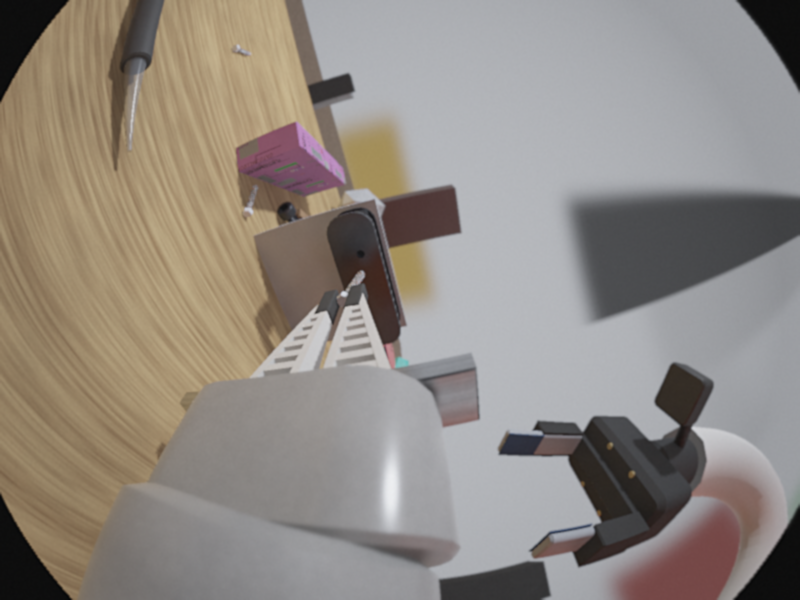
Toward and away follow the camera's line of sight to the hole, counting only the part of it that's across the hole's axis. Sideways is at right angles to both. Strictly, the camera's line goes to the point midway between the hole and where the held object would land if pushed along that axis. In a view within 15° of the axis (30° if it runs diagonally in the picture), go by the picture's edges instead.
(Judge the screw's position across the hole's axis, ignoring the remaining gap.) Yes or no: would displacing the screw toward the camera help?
Yes
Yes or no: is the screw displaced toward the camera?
No
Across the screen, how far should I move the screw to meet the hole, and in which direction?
4 mm to the left
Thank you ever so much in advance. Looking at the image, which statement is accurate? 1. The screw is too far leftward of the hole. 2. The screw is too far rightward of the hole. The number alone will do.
2
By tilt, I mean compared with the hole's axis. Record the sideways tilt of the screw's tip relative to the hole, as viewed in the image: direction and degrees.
Right, 9°
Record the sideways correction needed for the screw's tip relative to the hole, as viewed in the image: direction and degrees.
Left, 9°
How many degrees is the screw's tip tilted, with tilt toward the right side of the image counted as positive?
9°
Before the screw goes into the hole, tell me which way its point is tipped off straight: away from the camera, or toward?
Toward
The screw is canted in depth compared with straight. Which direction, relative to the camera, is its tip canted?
Toward the camera
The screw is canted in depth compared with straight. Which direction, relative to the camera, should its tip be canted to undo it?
Away from the camera
